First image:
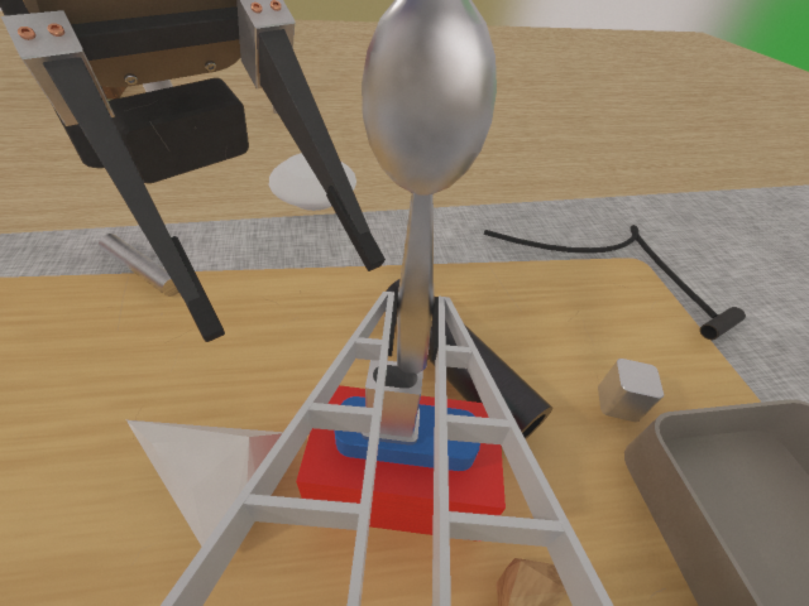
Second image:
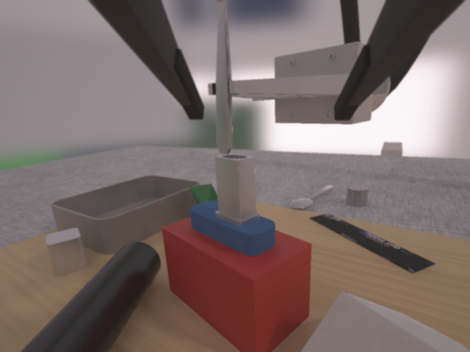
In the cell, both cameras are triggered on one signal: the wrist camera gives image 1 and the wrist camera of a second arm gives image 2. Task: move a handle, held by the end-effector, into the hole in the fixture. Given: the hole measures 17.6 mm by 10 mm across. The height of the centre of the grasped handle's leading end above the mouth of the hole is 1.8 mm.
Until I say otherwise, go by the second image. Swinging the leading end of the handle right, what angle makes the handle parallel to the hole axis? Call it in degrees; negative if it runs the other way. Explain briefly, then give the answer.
Leading end at [224, 153]
50 mm back along its center line: [223, 63]
If it were straight, that would be at [219, 63]
The difference has a component of 4.4 px right
At about 1.82 px/mm, that's 4.4 / 1.82 = 2.4 mm
Its upper end leans asin(2.4 / 50) = 3° that way, so its leading end points left
So: 3
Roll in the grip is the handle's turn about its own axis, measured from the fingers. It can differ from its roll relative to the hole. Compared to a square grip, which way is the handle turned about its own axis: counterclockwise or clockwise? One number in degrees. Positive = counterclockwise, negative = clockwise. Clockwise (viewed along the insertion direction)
0
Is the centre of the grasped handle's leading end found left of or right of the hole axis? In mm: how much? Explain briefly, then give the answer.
Leading end at [224, 153], hole at [234, 156]
Gap along the axis ≈ 1.8 mm
Pushed straight in, it lands at [224, 156]
Its miss has a component of 9.6 px left
Scale that way ≈ 1.67 px/mm
Offset = 9.6 / 1.67 = 5.7 mm
So: Left, 5.7 mm
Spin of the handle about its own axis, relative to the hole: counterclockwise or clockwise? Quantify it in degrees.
Counterclockwise, 2 degrees
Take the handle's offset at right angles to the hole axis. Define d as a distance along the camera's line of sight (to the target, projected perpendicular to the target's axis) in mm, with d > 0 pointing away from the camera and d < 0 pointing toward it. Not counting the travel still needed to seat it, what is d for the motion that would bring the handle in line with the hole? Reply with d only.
-3.0
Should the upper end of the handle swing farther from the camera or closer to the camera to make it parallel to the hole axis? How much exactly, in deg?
Farther, 1 degree
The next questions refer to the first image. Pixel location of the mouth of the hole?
[395, 376]
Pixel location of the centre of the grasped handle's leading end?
[411, 370]
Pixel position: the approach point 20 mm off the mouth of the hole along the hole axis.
[398, 344]
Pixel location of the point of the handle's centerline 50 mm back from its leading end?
[417, 277]
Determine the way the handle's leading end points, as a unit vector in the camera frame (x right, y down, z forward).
[-0.02, 0.68, 0.73]
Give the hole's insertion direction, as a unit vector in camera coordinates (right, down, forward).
[-0.07, 0.69, 0.72]
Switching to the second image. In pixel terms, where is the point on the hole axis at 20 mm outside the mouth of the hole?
[232, 122]
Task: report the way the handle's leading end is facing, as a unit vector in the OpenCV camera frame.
[0.00, 0.95, 0.30]
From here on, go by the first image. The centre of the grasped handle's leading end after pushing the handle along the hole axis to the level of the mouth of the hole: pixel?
[411, 373]
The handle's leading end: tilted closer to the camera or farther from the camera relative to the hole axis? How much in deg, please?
Farther, 1 degree
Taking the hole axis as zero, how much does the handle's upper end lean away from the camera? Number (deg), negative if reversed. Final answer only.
-1
